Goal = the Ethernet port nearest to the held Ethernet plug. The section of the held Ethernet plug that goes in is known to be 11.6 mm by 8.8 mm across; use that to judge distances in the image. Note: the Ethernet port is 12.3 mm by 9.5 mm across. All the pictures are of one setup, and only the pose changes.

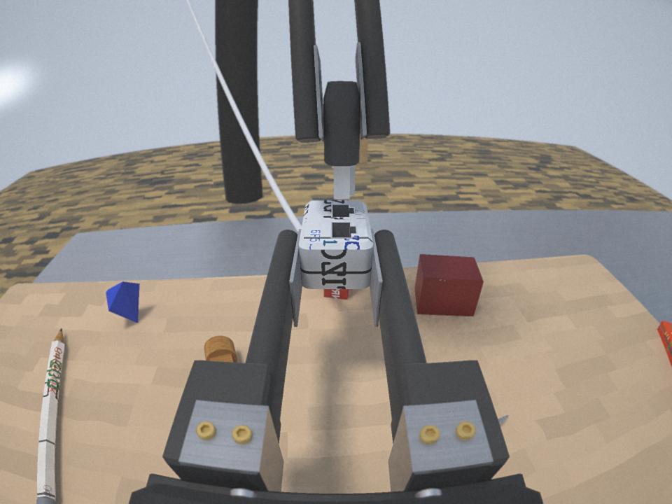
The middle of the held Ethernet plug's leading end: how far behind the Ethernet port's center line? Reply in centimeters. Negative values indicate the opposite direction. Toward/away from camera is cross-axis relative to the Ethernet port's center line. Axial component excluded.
0.0

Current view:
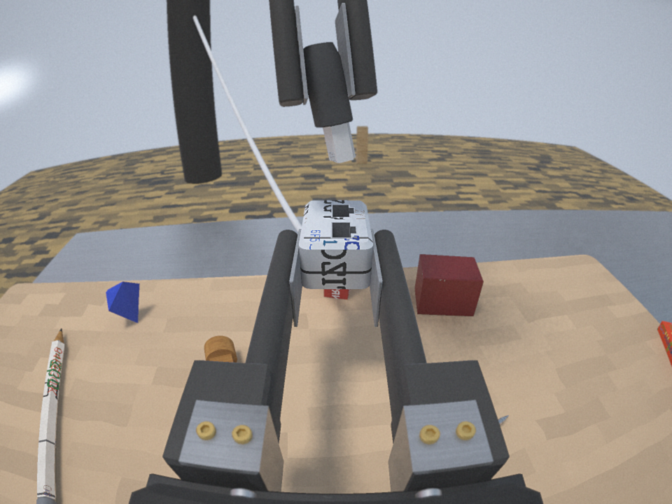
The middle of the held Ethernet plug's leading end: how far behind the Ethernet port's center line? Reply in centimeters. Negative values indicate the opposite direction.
-0.2
